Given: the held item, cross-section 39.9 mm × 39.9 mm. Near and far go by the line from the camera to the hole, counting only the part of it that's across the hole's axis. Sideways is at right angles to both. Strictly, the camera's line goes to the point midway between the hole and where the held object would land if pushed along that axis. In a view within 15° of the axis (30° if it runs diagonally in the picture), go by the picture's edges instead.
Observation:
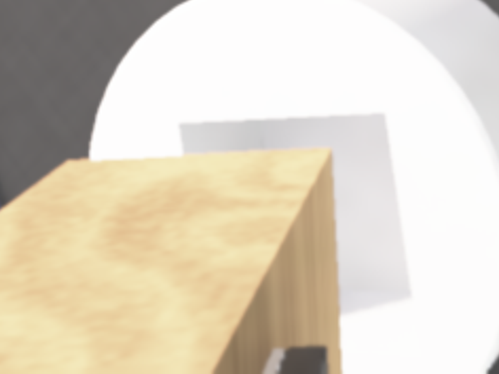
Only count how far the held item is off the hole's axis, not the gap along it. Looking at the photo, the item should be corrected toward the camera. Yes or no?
No
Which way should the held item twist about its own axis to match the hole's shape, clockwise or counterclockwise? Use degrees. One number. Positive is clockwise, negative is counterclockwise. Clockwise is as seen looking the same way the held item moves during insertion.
-5
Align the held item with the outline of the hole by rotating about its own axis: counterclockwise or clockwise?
Counterclockwise
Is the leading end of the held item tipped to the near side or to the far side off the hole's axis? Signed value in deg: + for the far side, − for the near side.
19
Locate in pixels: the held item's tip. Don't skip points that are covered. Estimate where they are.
(207, 284)
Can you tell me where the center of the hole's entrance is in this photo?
(295, 235)
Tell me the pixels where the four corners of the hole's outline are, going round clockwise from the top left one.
(177, 122), (385, 111), (421, 356), (211, 349)
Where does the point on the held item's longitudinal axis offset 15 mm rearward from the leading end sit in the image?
(180, 325)
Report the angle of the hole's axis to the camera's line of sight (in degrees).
37°
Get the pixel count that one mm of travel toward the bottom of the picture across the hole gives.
5.7
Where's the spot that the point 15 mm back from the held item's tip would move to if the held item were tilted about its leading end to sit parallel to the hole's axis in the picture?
(144, 329)
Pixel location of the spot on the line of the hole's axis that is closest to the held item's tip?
(192, 312)
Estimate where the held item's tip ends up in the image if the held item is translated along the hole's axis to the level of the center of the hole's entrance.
(308, 210)
